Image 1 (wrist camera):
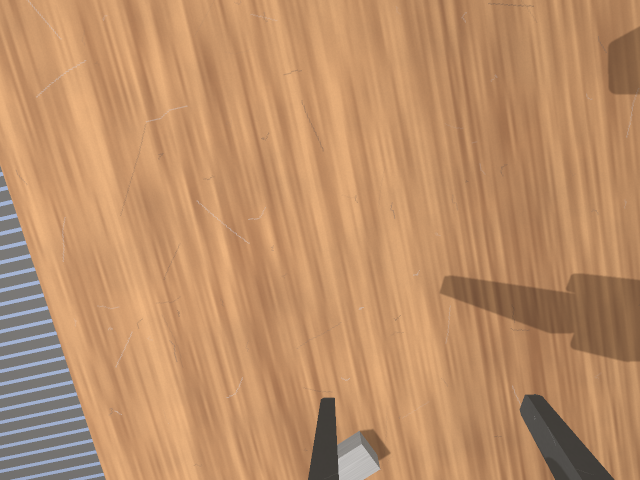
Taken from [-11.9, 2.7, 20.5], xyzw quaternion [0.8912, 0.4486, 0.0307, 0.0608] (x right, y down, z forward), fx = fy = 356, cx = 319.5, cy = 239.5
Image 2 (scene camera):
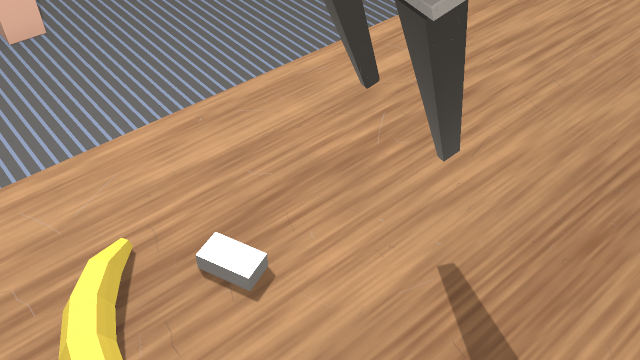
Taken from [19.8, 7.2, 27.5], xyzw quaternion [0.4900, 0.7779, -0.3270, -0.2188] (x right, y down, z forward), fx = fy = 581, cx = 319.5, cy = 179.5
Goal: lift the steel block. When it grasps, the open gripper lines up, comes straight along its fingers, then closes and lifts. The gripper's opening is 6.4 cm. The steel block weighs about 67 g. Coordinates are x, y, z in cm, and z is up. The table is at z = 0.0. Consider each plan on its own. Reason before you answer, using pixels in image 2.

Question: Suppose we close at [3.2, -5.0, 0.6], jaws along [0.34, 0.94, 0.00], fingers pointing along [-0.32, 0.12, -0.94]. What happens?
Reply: Open fingertips: [207, 244] and [279, 309]
Their height above the table: 0.6 cm
Way in: clear.
The fingers overlap it by 0.8 cm from their tips.
Width at the pads: 3.8 cm
Once gripped, the pads press on it about 10° from head-on.
Weight: about 67 g
Center of mass: [232, 260]
The pads can hold that.
Answer: It's held firmly, and lifts cleanly.

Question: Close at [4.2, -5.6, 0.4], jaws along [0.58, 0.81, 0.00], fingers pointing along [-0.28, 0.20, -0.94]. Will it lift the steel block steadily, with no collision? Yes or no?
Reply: Open fingertips: [201, 247] and [245, 330]
Their height above the table: 0.4 cm
Way in: clear.
The fingers overlap it by 0.9 cm from their tips.
They meet a corner or a slope.
That's too steep for friction to hold.
Answer: No
